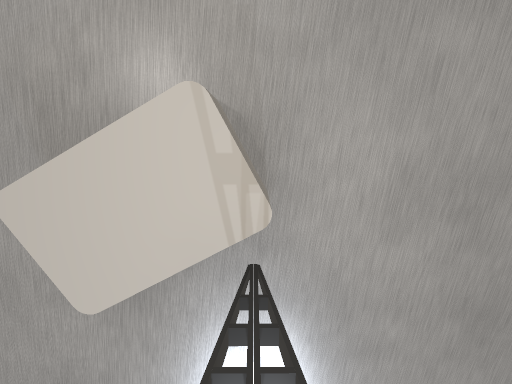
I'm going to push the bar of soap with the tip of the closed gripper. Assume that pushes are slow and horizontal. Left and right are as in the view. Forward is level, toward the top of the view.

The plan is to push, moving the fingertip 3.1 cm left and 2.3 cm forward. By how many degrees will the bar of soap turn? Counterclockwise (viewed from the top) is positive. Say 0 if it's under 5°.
0

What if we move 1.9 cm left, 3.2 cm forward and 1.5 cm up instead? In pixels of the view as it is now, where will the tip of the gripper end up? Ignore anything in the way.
(204, 214)

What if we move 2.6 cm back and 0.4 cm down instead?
(254, 309)

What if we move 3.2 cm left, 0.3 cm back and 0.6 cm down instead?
(191, 266)
